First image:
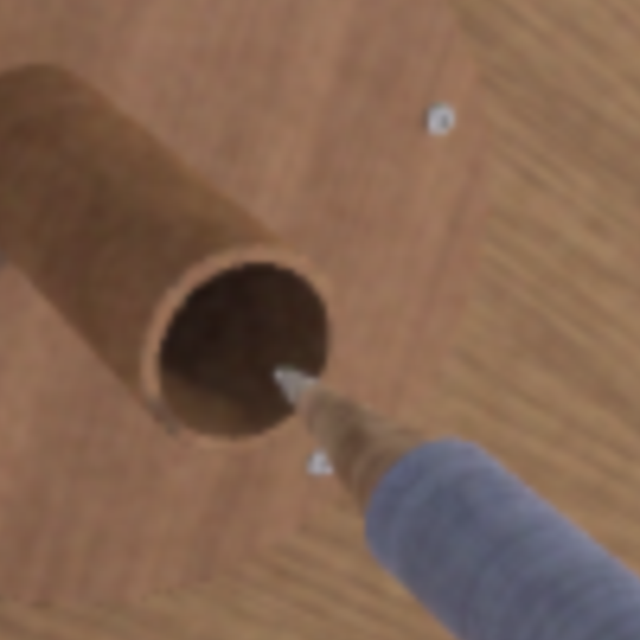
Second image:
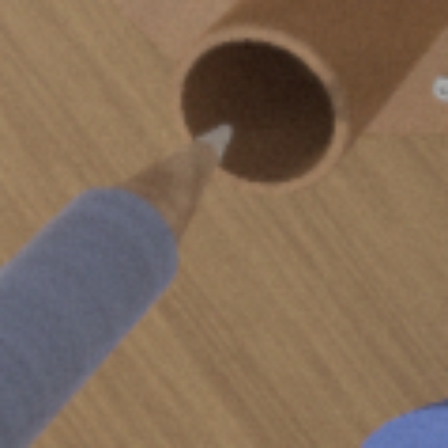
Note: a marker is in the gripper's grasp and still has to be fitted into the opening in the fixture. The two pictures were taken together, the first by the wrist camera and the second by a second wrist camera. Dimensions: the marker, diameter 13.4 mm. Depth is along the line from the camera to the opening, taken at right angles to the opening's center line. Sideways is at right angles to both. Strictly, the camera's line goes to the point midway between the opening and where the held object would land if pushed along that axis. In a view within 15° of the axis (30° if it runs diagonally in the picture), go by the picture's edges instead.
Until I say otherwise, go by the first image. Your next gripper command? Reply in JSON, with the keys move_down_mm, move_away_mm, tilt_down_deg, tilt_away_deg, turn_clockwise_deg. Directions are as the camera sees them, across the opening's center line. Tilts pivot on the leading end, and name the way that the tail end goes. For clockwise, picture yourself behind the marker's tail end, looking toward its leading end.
{"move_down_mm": 1.0, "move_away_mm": -0.7, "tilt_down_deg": 0, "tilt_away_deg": 0, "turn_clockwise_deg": 0}
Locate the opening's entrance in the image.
[245, 352]
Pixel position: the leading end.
[282, 372]
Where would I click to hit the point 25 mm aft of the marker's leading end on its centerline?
[402, 481]
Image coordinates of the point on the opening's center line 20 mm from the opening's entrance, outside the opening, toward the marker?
[333, 433]
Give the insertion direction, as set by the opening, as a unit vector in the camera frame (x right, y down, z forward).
[-0.59, -0.36, 0.72]
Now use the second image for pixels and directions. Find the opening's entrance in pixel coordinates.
[255, 112]
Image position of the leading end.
[226, 129]
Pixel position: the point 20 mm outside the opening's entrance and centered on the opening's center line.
[191, 181]
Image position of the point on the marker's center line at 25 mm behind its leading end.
[140, 220]
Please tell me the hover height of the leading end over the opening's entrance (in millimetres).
6
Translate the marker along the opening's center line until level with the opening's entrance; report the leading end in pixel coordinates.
[246, 109]
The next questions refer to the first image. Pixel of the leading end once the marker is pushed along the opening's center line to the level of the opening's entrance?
[256, 349]
